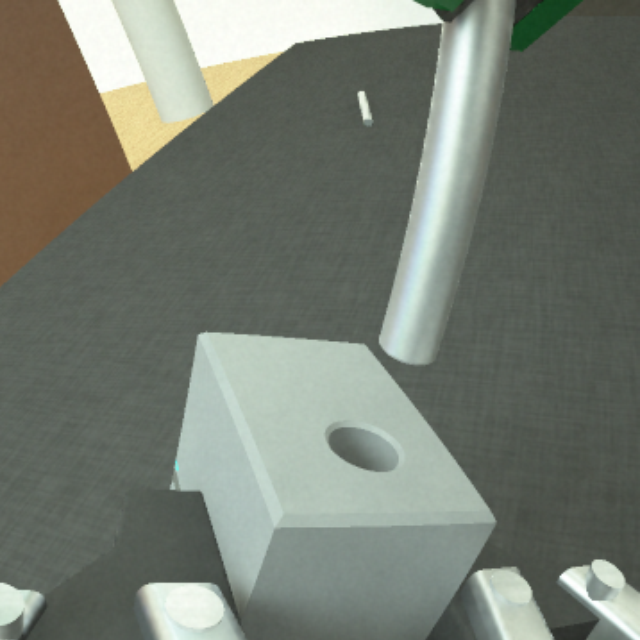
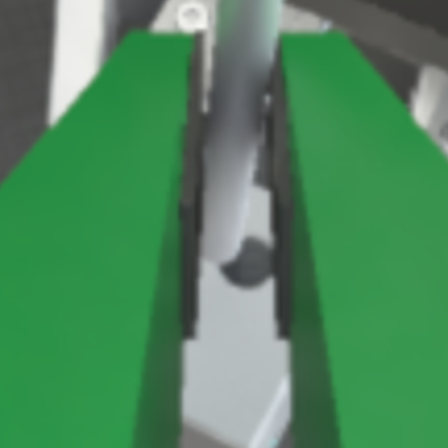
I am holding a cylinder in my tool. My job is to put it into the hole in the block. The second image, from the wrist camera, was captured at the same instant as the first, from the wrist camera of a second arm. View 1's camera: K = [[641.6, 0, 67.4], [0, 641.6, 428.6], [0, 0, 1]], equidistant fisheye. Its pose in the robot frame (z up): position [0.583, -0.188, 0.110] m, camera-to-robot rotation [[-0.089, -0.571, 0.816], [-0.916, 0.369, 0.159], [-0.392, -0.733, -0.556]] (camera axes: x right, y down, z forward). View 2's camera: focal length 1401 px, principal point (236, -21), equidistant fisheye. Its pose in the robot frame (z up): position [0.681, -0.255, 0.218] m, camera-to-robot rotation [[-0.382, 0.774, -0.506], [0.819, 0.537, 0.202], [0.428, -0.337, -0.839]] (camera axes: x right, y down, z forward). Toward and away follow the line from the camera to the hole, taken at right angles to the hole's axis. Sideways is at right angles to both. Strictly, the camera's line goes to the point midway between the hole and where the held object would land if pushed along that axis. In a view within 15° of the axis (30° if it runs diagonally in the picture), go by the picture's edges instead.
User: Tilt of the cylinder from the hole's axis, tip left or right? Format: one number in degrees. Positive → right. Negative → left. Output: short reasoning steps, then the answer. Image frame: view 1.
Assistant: Tip at (406, 351)
20 mm back along its center line: (462, 123)
If it were straight, that would be at (465, 124)
The difference has a component of 3.7 px left
At about 12.84 px/mm, that's 3.7 / 12.84 = 0.3 mm
Its rear end leans asin(0.3 / 20) = 1° that way, so its tip points right
Answer: +1
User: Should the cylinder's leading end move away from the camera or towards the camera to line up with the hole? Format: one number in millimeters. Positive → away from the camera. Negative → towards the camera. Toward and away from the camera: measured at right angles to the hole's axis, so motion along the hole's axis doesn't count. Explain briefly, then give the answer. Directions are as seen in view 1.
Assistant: View 1: tip at (406, 351), hole at (365, 444)
View 2: tip at (217, 243), hole at (245, 260)
Let g be the gap along the axis, d the offset away from view 1's camera, and s the offset to the right in view 1
s ≈ 0.8 mm
In view 1 it looks 8.8 mm out along the axis: 0.86 g + 0.51 d = 8.8
In view 2 it looks -3.4 mm across the axis (right is positive): -0.84 d - 0.55 s = -3.4
Solving: g = 8.1 mm, d = 3.5 mm
Answer: -3.5
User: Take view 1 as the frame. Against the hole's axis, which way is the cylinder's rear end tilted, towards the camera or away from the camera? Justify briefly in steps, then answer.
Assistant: If it were straight, the cylinder would be seen about 68° from end-on
It's seen about 66° from end-on
Its rear end leans 68 - 66 = 2° towards the camera, so its tip points away from the camera
Answer: towards
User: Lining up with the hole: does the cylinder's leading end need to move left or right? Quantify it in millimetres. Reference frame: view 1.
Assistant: left, 0.8 mm
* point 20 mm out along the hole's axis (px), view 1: (432, 226)
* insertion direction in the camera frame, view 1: [-0.05, 0.82, 0.57]
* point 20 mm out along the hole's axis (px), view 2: (251, 192)
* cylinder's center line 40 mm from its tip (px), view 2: (240, 72)
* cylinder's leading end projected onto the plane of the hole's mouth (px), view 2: (216, 268)
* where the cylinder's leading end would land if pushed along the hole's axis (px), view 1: (379, 429)
